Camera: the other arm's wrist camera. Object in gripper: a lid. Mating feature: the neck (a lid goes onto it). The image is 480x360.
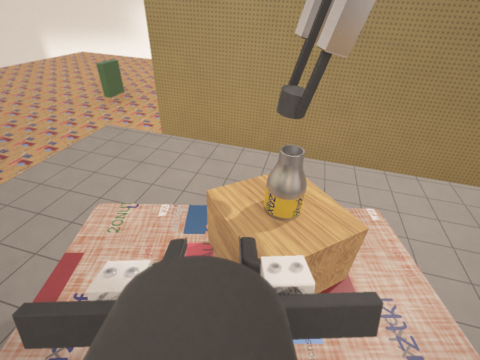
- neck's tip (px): (292, 150)
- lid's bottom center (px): (290, 112)
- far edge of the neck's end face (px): (293, 144)
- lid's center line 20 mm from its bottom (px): (296, 91)
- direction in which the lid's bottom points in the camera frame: [-0.15, 0.77, 0.62]
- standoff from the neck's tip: 21.9 mm
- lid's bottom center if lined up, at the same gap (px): (296, 127)
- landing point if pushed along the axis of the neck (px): (286, 133)
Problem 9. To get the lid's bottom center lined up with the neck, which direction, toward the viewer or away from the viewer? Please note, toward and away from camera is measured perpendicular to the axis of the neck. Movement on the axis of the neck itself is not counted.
toward
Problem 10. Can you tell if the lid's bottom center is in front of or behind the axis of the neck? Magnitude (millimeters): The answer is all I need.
behind, 32.8 mm
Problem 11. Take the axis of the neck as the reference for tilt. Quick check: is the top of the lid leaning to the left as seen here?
No.
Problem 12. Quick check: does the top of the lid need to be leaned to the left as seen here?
Yes.
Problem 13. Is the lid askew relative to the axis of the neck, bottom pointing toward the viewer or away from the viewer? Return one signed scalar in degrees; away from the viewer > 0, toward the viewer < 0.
2.5
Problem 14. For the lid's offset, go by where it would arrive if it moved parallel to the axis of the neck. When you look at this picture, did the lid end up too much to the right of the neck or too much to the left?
left
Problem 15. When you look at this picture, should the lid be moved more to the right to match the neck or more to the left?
right
